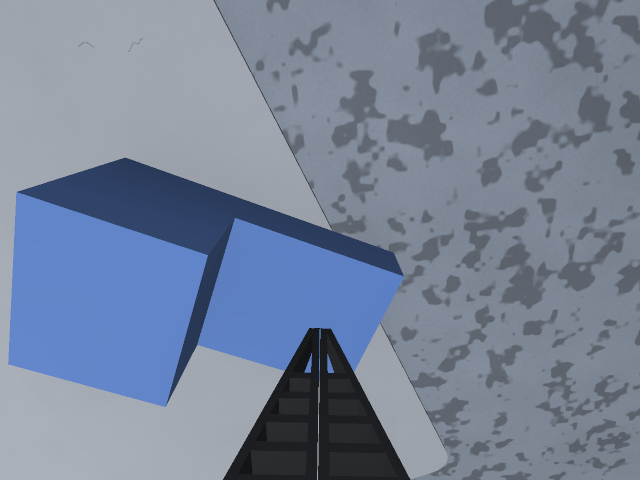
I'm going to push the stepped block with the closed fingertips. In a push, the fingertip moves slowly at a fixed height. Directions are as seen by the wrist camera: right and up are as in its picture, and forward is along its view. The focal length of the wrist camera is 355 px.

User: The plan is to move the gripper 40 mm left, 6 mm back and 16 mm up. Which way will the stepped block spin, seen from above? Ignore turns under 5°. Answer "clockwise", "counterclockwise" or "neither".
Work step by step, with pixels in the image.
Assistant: The push goes from (319, 335) to (180, 287).
In the image, it goes mostly left.
The center of mass is at (203, 281). Projected to the push's height, it's at (195, 294).
The push's line passes through the center of mass.
Pushing left, through the center of mass, slides it with almost no turn.
Answer: neither

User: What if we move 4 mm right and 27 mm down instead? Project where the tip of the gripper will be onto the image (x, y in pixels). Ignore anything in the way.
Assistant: (331, 424)

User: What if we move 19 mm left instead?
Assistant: (258, 335)

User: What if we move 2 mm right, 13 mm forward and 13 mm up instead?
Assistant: (325, 286)

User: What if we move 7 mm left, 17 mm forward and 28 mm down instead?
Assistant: (299, 403)
